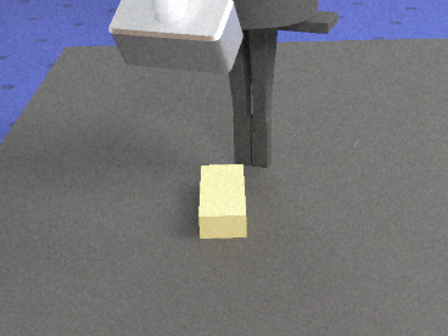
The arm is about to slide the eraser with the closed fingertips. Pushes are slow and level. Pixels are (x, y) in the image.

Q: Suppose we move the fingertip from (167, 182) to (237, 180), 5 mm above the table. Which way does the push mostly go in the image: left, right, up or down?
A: right

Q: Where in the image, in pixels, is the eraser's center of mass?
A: (222, 199)

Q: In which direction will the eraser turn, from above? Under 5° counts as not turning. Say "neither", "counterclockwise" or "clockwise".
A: clockwise
